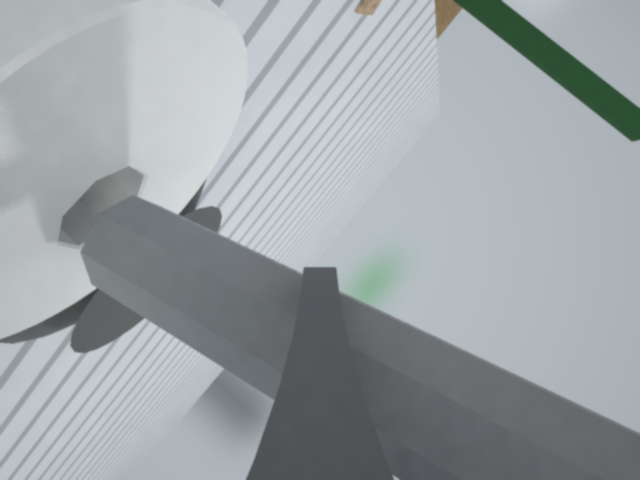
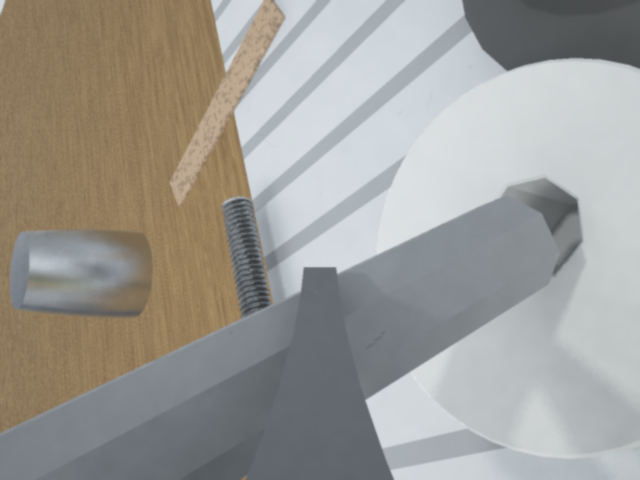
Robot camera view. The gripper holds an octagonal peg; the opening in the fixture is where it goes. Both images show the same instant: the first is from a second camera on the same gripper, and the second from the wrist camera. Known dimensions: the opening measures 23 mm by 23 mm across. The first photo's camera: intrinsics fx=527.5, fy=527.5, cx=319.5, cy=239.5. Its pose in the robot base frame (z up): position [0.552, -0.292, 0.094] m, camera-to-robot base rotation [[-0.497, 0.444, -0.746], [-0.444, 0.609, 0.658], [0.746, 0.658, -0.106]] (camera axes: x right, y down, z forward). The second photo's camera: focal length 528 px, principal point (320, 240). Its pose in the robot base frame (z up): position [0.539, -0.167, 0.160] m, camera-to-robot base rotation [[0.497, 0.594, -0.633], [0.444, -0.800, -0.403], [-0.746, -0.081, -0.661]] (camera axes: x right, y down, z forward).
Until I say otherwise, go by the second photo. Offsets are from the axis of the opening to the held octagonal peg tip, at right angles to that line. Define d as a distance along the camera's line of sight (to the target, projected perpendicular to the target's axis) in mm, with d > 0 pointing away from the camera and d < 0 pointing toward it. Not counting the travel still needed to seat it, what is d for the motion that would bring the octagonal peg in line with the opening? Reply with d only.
3
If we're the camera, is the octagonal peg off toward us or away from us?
toward us
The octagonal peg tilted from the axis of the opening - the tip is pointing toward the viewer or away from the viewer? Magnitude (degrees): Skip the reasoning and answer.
toward, 8°
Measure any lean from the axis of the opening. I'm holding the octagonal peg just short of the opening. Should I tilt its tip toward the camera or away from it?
Away from the camera.
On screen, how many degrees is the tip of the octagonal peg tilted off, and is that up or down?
27°, up
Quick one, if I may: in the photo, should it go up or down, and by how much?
Up, 4 mm
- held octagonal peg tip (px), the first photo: (127, 243)
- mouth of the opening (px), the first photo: (104, 208)
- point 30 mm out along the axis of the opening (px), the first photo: (197, 294)
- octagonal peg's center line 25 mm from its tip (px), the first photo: (207, 287)
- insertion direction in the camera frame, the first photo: [-0.75, -0.66, 0.11]
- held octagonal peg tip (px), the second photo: (512, 243)
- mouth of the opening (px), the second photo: (529, 228)
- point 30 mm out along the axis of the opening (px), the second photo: (457, 213)
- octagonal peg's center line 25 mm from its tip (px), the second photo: (432, 287)
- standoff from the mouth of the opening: 12 mm
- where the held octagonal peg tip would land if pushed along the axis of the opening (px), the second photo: (537, 247)
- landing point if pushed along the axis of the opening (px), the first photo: (90, 209)
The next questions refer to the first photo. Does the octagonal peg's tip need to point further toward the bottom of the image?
No
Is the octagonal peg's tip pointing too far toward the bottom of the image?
Yes
